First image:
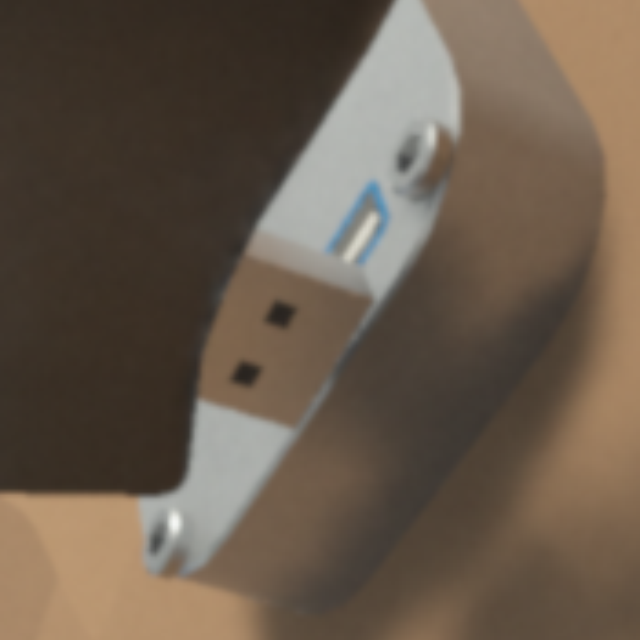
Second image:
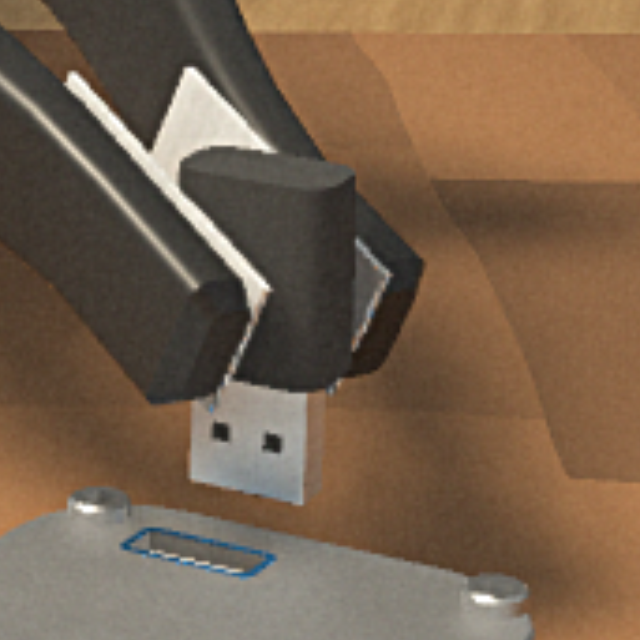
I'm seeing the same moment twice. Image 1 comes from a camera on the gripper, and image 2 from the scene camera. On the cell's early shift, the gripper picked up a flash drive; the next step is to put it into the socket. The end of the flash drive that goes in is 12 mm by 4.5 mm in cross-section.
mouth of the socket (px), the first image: (337, 267)
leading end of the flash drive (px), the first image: (330, 349)
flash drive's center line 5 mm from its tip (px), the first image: (267, 328)
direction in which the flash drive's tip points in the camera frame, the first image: [0.92, 0.27, 0.28]
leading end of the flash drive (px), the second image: (254, 486)
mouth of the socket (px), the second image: (197, 552)
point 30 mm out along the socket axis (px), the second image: (202, 237)
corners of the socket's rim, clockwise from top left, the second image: (126, 546), (151, 530), (269, 557), (245, 574)
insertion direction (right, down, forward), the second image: [0.00, 0.98, 0.19]
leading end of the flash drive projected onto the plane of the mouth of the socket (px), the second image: (254, 513)
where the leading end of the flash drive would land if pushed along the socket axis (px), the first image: (364, 361)
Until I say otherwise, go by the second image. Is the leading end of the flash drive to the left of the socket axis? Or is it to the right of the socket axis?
right
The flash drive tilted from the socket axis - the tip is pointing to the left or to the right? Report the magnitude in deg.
1° left
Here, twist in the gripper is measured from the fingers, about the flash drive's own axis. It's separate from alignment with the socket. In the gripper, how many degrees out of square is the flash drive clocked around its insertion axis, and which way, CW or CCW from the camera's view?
25° CCW
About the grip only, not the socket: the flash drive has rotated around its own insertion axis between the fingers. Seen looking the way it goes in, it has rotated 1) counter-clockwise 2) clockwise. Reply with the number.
1
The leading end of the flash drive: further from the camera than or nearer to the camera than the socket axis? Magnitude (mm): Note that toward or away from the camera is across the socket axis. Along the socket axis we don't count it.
10 mm further
